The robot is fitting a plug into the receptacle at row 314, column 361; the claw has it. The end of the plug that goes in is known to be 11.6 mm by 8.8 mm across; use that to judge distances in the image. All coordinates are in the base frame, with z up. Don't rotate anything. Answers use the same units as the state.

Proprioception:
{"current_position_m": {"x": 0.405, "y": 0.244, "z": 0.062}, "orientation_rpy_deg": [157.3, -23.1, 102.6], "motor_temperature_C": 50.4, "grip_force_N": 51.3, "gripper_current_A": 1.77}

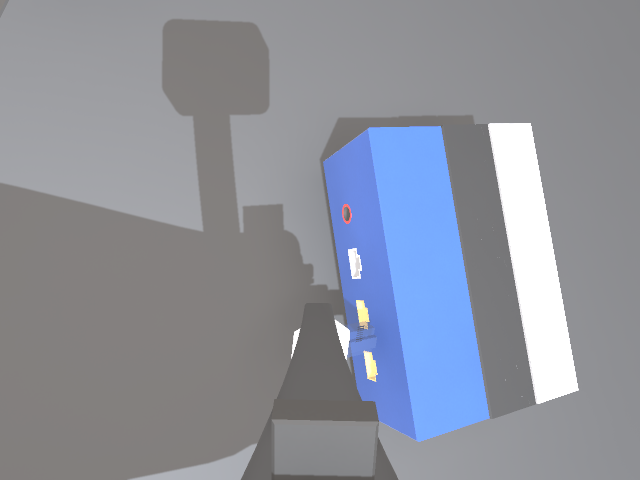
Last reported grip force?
51.3 N
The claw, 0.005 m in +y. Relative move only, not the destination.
{"x": 0.000, "y": 0.005, "z": 0.000}
